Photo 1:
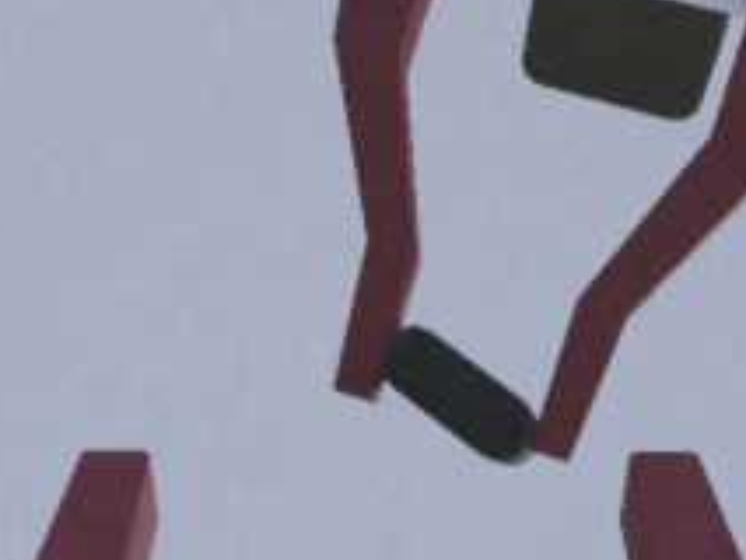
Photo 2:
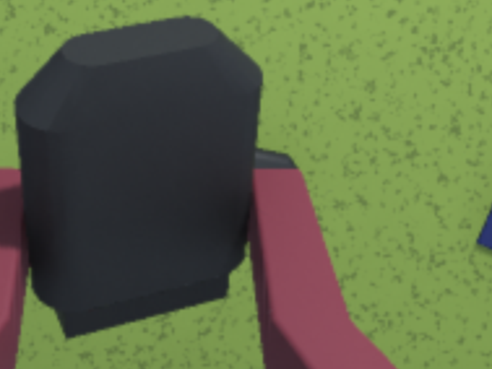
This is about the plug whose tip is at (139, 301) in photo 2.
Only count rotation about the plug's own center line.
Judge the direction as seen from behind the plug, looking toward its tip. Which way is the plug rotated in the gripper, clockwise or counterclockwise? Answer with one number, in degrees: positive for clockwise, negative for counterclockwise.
-20.1
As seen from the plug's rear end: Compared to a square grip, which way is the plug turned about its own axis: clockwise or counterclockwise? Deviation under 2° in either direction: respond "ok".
counterclockwise
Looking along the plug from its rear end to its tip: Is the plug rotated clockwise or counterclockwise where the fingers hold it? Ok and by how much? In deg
counterclockwise, 20.1°
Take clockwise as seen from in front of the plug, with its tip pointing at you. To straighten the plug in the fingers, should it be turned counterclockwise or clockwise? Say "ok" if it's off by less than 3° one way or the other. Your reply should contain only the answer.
counterclockwise
